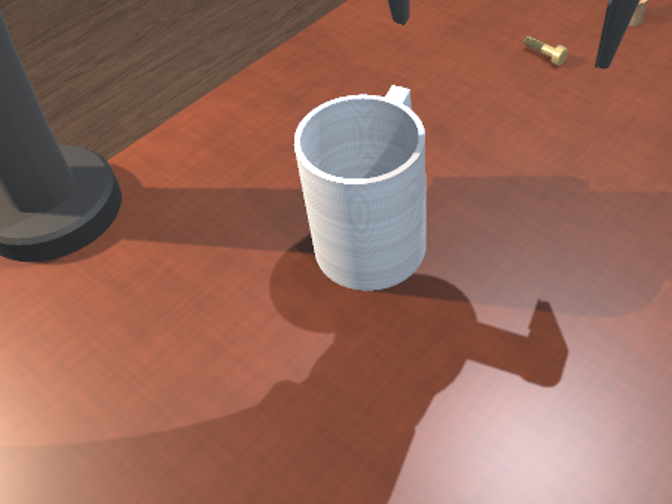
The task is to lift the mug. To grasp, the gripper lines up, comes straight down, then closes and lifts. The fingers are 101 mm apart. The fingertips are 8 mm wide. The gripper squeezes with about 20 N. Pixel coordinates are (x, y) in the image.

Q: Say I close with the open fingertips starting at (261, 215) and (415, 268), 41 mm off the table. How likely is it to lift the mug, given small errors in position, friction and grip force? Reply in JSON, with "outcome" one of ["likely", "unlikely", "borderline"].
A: {"outcome": "borderline"}
